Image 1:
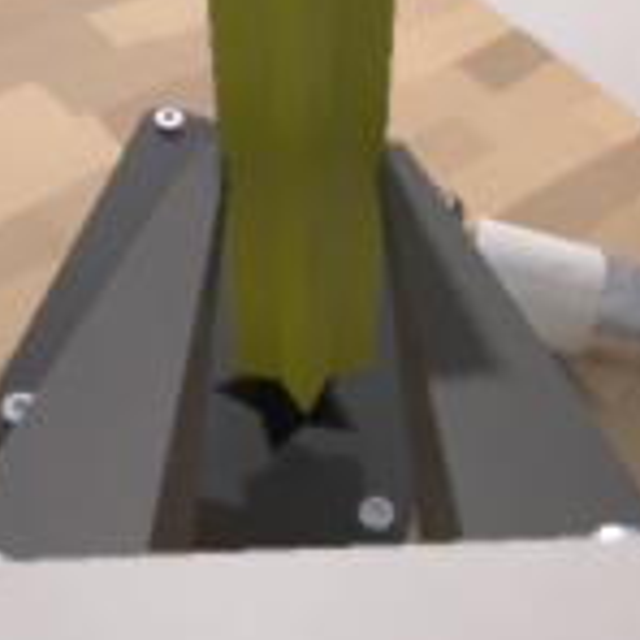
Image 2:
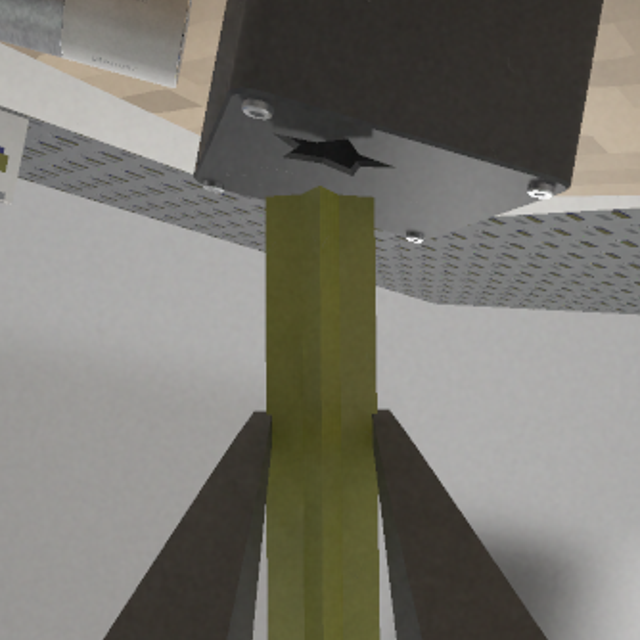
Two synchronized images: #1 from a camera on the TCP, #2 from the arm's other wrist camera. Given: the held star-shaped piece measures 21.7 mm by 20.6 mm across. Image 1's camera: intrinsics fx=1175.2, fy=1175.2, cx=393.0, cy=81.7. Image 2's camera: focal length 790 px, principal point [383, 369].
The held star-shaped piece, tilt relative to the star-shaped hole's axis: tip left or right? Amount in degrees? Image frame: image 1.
right, 10°
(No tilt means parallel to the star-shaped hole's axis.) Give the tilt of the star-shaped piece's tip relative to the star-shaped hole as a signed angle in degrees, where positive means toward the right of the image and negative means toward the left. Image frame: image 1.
+10°
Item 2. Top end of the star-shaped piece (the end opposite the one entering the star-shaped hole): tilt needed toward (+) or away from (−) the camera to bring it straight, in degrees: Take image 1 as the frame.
-5°
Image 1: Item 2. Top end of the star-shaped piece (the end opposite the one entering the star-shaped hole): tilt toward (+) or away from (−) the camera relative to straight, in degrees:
5°
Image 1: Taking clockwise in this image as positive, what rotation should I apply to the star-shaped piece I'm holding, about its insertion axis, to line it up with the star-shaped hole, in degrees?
+15°
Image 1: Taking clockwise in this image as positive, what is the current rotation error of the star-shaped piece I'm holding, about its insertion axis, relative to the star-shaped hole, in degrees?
-15°
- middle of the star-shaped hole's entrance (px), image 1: [291, 390]
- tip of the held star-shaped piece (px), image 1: [304, 351]
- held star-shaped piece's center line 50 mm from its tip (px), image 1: [302, 128]
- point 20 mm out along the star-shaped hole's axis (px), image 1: [315, 313]
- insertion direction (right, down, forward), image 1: [-0.23, 0.75, 0.62]
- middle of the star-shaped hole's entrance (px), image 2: [330, 155]
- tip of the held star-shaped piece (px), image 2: [320, 201]
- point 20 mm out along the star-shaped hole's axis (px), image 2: [312, 252]
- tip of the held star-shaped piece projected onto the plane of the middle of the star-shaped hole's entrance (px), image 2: [328, 156]
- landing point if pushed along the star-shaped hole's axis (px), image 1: [293, 385]
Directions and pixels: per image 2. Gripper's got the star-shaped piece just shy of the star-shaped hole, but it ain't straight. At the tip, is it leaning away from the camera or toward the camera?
Away
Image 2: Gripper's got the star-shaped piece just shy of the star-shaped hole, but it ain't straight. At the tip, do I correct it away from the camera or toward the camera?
Toward
